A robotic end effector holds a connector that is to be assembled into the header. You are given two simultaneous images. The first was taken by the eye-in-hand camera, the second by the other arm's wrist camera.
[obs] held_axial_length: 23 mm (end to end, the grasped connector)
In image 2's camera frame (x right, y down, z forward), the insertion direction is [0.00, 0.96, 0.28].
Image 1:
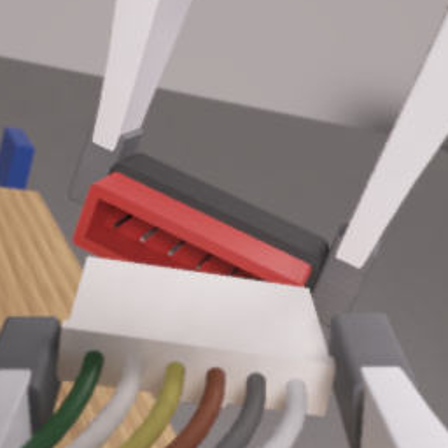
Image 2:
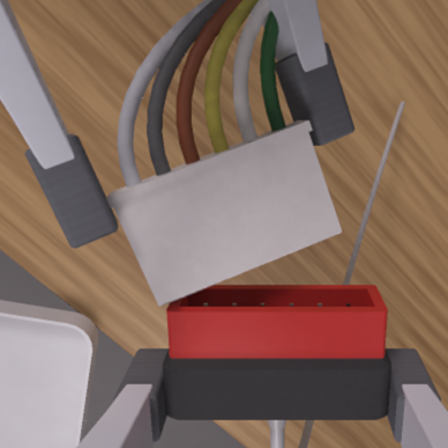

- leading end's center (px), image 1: [195, 293]
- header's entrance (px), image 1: [181, 263]
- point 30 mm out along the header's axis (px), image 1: [116, 328]
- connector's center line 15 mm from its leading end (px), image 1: [195, 341]
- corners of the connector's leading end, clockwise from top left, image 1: [87, 255], [308, 287], [298, 329], [82, 298]
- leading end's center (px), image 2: [249, 263]
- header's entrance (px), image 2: [277, 297]
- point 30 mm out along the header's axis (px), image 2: [277, 153]
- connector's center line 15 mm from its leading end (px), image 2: [223, 196]
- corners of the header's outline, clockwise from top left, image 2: [186, 288], [367, 288], [375, 306], [179, 306]
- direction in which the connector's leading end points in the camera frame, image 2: [0.34, 0.91, 0.25]
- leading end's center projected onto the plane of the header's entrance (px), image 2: [250, 296]
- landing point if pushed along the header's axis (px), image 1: [207, 278]

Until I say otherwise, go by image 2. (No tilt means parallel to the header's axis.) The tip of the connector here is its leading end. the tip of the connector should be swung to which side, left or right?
left

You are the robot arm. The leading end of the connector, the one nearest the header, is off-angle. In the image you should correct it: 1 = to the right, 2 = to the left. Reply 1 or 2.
2

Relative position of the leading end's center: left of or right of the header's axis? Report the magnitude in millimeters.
5.6 mm left

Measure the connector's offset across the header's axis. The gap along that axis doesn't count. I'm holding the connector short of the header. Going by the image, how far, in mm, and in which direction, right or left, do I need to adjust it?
5.6 mm, right

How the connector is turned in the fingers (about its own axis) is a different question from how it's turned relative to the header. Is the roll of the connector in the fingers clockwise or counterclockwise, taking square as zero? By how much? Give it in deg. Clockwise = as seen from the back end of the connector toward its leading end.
10° clockwise

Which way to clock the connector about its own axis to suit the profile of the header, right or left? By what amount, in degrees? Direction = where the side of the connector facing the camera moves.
11° left

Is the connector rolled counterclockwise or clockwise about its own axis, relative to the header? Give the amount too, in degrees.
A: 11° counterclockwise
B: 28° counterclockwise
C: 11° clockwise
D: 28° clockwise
A

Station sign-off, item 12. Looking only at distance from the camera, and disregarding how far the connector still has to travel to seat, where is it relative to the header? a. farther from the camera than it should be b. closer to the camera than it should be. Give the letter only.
a

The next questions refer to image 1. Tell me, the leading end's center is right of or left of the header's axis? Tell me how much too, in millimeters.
5.1 mm right

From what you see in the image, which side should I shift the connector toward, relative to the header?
The left
